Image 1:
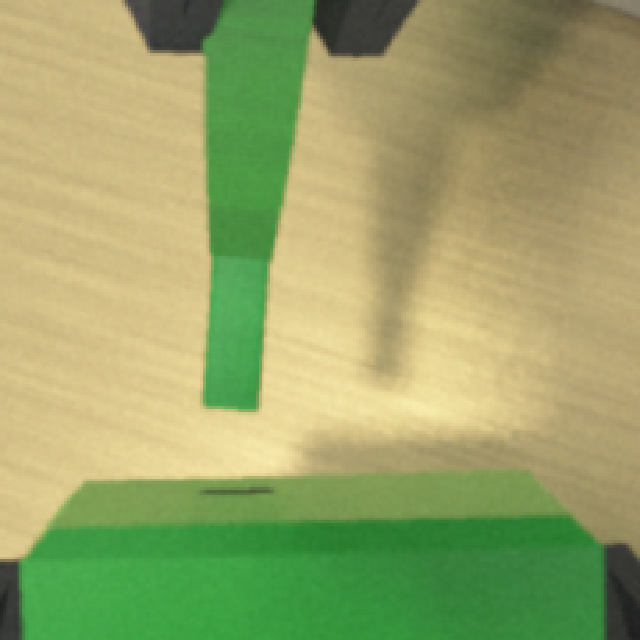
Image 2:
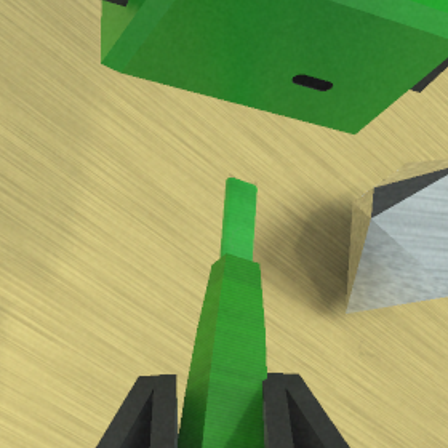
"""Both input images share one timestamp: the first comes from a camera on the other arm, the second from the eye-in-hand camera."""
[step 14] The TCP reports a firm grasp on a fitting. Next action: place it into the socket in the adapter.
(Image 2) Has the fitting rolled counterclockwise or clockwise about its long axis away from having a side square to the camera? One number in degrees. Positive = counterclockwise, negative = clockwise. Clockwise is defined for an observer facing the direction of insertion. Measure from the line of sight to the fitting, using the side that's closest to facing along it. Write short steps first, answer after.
Across its tip, its midline runs from (226, 178) to (256, 188)
Square to the camera, that would run from (224, 182) to (258, 184)
So it's rolled about 27° clockwise
Final answer: -27
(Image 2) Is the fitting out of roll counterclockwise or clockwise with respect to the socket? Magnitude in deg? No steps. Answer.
Clockwise, 1 degree
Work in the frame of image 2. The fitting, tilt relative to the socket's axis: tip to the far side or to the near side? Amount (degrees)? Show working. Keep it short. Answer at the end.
If it were straight, the fitting would be seen about 62° from end-on
It's seen about 59° from end-on
Its rear end leans 62 - 59 = 3° to the near side, so its tip points to the far side
Final answer: Far side, 3 degrees
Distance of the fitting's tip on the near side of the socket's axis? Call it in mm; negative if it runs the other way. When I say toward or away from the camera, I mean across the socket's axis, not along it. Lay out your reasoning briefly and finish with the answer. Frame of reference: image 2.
Image 2: tip at (241, 183), socket at (312, 82)
Image 1: tip at (230, 409), socket at (237, 491)
Let g be the gap along the axis, d the offset away from image 2's camera, and s the offset to the right in image 2
s ≈ -7.8 mm
In image 2 it looks 10.2 mm out along the axis: 0.85 g + 0.53 d + 0.02 s = 10.2
In image 1 it looks 5.4 mm out along the axis: 0.99 g + 0.12 d - 0.07 s = 5.4
Solving: g = 3.1 mm, d = 14.5 mm
Final answer: -14.5
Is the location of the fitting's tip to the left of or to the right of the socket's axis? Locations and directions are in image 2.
Left
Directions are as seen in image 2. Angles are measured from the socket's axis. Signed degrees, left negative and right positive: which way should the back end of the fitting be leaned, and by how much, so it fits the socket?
+5°
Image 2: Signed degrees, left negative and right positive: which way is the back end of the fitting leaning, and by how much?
-5°
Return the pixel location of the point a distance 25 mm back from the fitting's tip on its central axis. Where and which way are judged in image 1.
(259, 19)
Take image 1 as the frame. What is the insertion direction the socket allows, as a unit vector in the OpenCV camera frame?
[0.02, 0.98, 0.18]
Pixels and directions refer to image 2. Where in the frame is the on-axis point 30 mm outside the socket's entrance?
(326, 368)
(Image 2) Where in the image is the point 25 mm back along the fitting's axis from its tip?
(226, 394)
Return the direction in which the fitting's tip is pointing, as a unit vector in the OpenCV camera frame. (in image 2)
[0.07, -0.93, 0.35]
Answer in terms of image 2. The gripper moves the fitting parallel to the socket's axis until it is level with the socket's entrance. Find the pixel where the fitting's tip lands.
(241, 157)
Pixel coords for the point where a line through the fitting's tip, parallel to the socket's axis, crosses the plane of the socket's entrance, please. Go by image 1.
(231, 457)
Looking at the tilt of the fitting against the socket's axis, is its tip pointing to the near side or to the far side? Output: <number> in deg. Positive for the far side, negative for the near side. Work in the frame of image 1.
1
